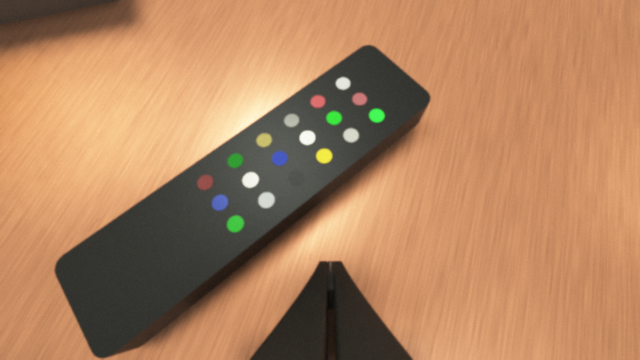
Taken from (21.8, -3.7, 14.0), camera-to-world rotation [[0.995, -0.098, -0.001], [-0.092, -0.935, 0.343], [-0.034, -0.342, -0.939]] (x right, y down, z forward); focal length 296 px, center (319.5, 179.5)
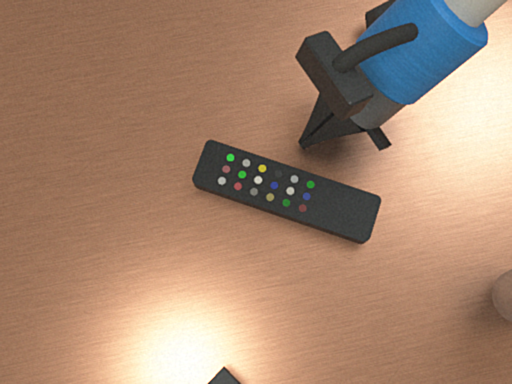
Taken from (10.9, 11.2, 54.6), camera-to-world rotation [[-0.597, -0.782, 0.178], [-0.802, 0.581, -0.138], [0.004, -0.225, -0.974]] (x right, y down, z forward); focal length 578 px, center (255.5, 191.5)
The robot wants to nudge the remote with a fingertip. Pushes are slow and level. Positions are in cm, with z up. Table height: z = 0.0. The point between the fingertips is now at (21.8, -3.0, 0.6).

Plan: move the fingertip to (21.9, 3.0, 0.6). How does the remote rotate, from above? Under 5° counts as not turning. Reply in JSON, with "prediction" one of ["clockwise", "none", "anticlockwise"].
{"prediction": "anticlockwise"}

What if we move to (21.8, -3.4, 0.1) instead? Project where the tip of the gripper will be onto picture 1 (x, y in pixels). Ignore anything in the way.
(331, 281)
